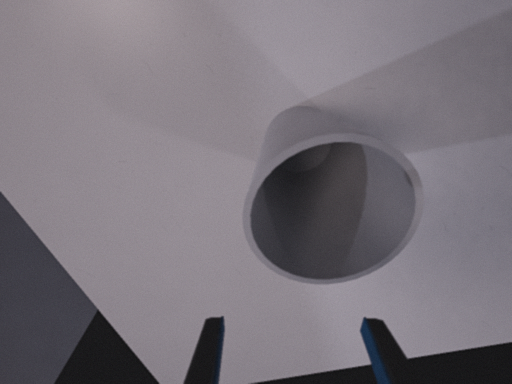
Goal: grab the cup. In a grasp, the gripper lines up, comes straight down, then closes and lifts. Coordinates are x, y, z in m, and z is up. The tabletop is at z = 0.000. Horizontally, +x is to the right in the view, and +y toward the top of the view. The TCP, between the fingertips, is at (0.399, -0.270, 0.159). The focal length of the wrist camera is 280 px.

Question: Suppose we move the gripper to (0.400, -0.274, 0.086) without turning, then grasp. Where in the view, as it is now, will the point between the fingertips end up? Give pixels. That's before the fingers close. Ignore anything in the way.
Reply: (278, 209)

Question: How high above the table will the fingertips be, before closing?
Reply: 0.086 m

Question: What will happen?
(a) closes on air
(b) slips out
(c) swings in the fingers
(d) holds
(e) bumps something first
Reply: d

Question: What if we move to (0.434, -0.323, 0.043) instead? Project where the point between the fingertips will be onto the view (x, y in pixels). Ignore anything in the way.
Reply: (317, 234)

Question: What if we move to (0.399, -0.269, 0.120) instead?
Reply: (283, 242)

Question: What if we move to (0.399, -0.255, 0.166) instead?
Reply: (299, 310)

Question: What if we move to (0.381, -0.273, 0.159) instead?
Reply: (233, 329)

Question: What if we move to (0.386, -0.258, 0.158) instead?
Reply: (249, 292)
